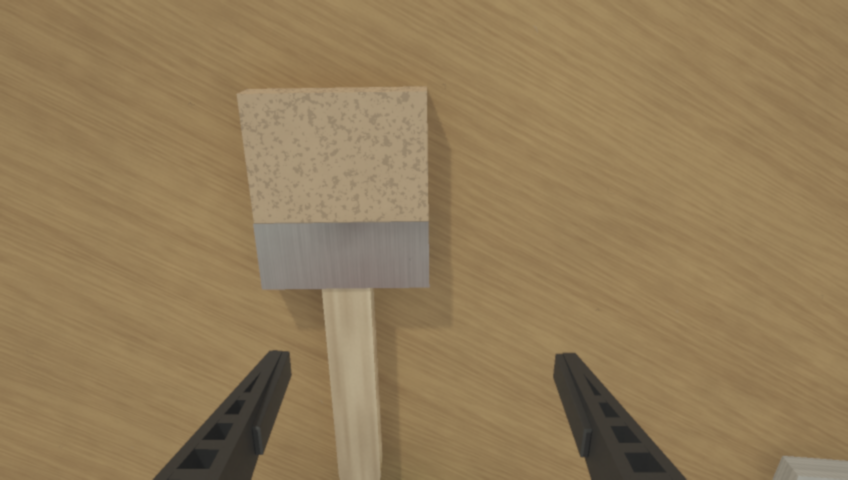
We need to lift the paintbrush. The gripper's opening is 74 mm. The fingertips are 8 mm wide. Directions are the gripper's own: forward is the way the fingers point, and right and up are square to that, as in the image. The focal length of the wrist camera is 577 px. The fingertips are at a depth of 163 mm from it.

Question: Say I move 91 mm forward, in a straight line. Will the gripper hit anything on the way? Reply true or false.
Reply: true
